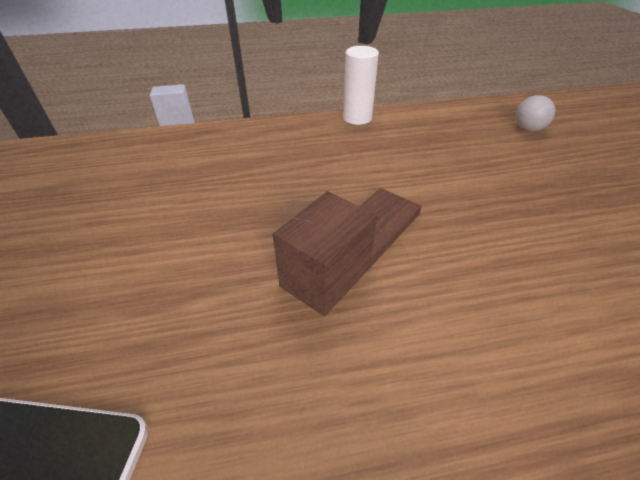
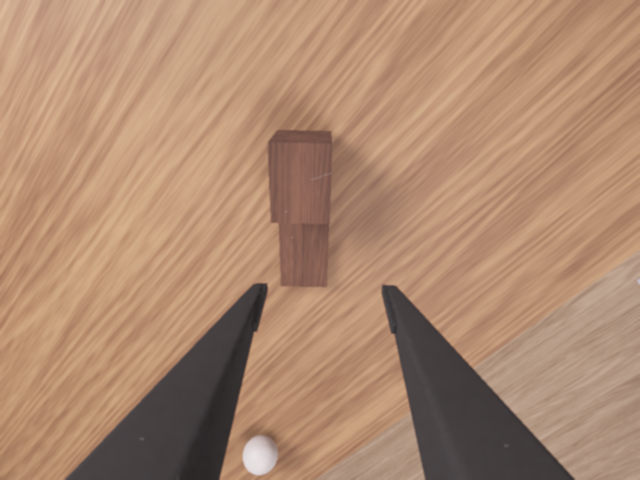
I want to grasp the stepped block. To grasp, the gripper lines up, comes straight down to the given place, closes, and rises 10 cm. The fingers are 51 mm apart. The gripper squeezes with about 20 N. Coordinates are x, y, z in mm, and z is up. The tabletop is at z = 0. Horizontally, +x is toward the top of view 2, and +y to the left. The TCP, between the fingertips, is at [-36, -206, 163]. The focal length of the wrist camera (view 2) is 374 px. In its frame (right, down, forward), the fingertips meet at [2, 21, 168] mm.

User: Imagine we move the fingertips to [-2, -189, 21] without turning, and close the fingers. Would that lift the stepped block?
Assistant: Yes.

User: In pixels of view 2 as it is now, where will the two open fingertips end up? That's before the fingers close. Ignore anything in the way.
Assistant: [269, 147] and [336, 148]

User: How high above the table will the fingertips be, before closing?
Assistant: 21 mm
